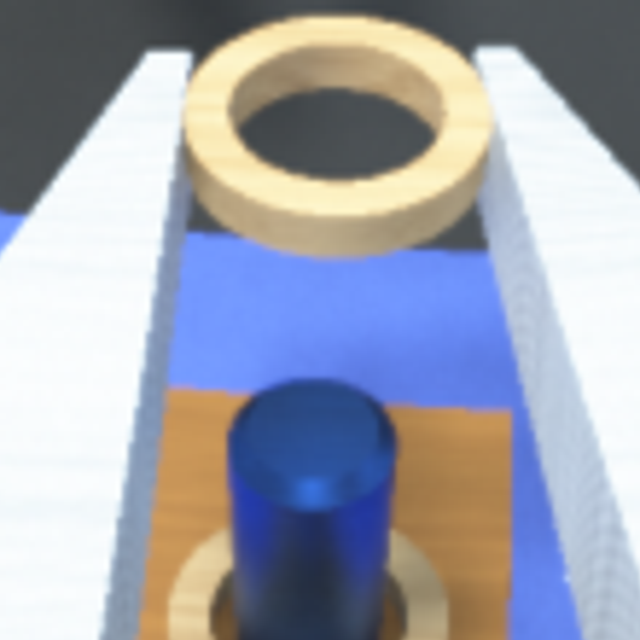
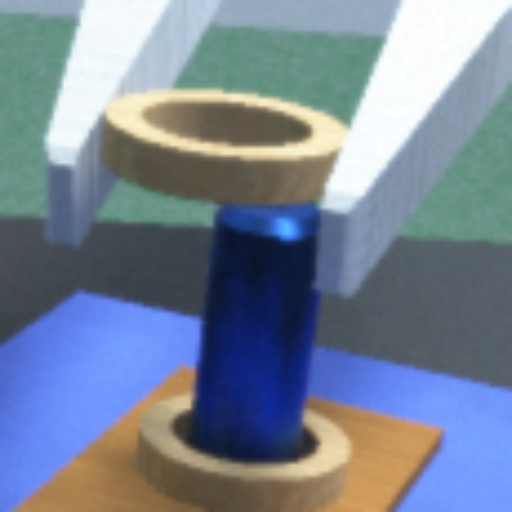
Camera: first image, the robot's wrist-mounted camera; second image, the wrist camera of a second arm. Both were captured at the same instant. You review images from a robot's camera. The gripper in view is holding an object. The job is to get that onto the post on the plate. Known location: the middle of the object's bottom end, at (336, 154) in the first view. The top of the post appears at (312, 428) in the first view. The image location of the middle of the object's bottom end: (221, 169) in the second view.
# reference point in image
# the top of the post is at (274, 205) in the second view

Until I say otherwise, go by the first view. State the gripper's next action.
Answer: Move the object 23.7 mm toward the viewer. Then push it straight on.

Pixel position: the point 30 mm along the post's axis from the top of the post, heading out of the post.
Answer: (317, 172)

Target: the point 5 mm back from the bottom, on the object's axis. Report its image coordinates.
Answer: (337, 113)

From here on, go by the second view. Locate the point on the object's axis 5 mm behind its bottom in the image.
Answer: (226, 126)

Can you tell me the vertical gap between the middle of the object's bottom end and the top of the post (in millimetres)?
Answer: 10.2 mm

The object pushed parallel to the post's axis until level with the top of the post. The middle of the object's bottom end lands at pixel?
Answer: (211, 255)

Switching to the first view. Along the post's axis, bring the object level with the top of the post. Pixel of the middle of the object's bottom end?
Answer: (334, 233)

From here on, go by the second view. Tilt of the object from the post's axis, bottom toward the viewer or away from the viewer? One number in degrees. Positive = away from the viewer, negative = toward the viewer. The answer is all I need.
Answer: 0

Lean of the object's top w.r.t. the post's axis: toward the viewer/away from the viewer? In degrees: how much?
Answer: 0°
